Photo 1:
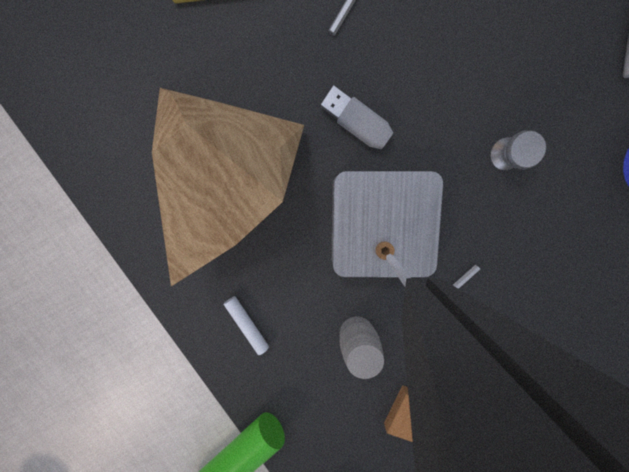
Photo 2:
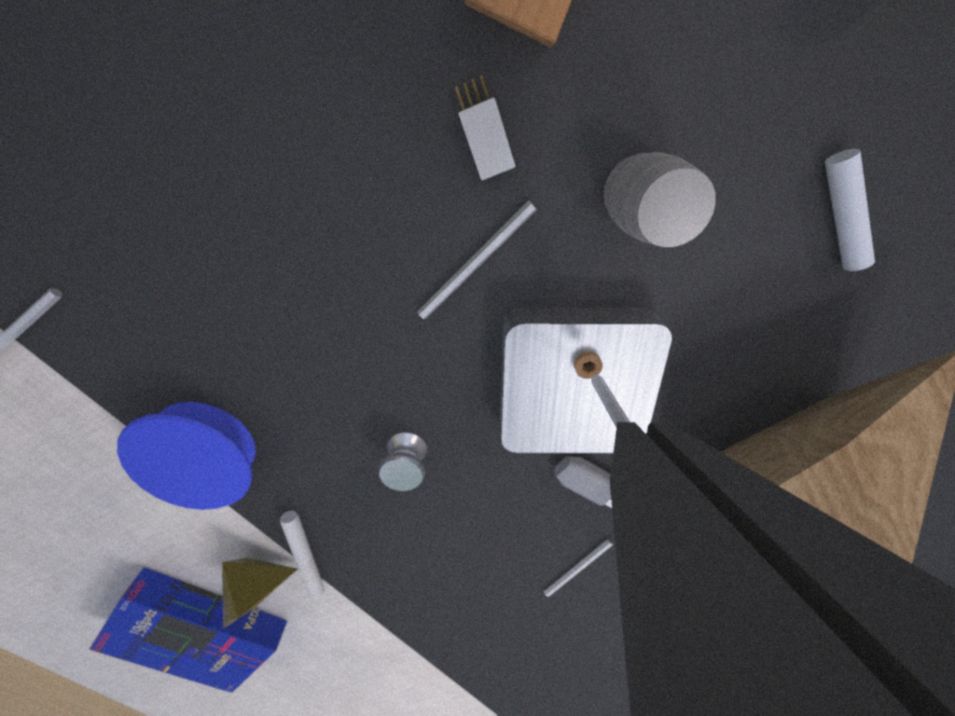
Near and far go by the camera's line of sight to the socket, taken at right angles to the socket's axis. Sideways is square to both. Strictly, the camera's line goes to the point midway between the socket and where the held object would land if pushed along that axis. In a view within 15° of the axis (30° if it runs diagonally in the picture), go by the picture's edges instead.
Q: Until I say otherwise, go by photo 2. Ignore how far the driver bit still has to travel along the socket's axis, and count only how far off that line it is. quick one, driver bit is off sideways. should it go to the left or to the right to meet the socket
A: to the left

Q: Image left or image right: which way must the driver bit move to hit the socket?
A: Image left

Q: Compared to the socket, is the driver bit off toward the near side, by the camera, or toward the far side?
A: Toward the near side, 1.0 mm.

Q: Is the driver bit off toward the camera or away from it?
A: toward

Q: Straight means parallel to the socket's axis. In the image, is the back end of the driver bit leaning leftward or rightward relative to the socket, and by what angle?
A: Rightward, 3.0°

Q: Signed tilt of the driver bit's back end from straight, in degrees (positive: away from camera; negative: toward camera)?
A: -7.7°

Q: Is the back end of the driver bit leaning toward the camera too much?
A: Yes

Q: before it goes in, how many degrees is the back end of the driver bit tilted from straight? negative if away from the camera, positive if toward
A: +7.7°
